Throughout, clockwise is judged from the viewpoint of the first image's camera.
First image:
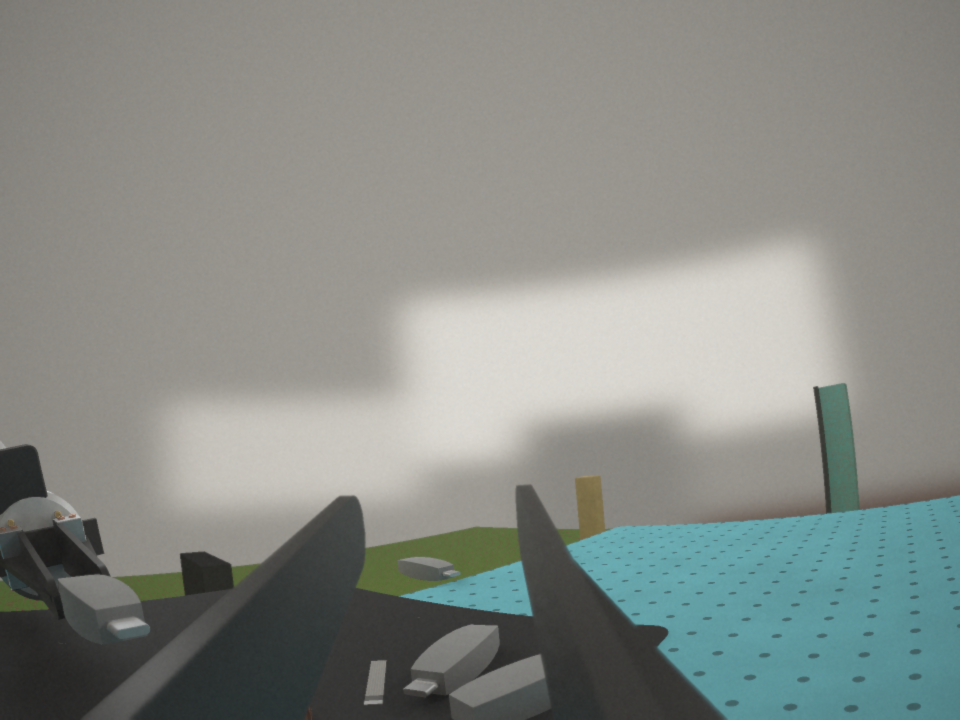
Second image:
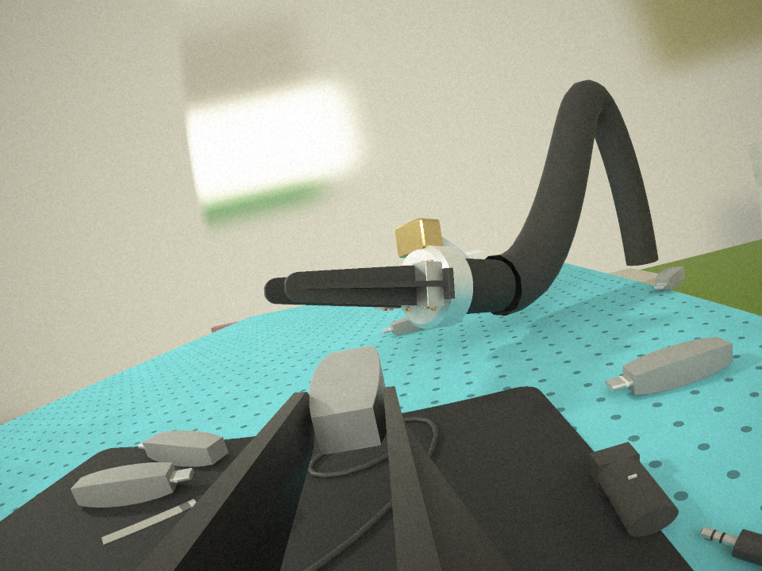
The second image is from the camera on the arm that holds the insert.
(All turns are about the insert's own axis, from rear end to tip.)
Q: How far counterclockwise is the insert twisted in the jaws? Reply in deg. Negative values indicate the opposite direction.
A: -7.0
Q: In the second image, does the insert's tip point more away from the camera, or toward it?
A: away
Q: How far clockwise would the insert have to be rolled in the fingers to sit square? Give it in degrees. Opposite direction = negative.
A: -7.0
